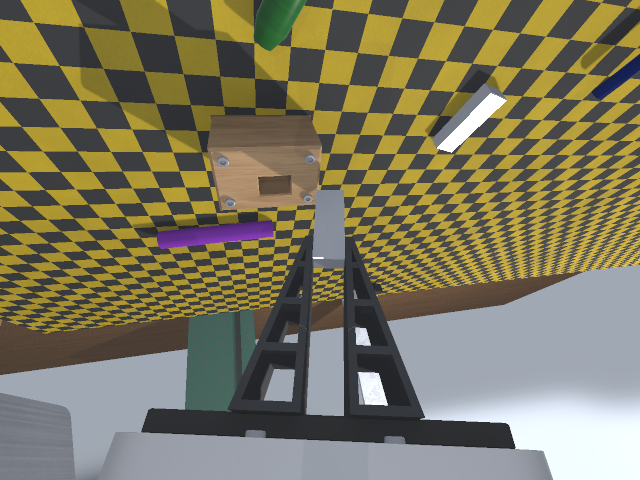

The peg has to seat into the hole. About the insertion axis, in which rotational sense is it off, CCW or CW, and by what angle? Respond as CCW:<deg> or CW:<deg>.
CCW:6

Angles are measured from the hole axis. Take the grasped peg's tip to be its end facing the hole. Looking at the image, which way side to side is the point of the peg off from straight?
Right

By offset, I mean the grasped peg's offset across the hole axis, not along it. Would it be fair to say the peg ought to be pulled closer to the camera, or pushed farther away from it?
pulled

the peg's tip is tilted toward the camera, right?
yes

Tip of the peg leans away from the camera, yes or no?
No

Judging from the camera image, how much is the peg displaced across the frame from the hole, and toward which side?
24.3 mm toward the right

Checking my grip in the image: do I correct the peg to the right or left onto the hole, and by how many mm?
Left, 24.3 mm

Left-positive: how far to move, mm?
24.3 mm
